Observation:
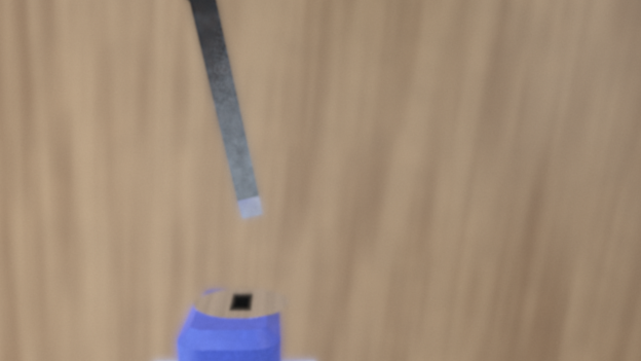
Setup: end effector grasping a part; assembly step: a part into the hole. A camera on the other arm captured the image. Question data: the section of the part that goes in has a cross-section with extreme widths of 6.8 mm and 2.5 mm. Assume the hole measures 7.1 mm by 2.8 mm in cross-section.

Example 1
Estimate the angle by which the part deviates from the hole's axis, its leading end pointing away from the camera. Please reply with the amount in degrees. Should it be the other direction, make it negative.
10

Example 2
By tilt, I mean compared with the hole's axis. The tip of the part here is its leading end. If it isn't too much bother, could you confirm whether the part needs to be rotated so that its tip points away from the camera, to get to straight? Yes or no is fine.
No

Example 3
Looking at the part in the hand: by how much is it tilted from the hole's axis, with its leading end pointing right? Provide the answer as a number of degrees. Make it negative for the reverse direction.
11

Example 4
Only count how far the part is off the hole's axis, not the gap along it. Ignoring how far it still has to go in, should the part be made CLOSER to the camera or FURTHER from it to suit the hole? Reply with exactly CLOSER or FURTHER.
FURTHER

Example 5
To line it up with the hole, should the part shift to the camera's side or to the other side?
the other side

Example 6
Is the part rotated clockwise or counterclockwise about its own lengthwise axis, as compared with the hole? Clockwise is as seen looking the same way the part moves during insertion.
counterclockwise

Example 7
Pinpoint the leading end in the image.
(252, 214)

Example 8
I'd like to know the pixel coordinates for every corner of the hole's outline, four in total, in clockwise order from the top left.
(233, 294), (252, 294), (250, 310), (229, 311)

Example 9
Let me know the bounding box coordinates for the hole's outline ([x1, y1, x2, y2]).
[229, 294, 252, 311]

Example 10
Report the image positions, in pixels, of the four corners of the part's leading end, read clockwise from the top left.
(241, 213), (262, 209), (263, 214), (242, 219)

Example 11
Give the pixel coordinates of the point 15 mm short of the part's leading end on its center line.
(221, 79)

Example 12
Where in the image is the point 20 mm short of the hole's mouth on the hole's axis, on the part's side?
(237, 148)

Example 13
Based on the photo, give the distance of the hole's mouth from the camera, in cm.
6.8 cm

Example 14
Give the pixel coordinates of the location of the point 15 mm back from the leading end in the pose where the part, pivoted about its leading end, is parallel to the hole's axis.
(249, 77)

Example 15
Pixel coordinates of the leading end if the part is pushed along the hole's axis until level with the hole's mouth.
(254, 316)
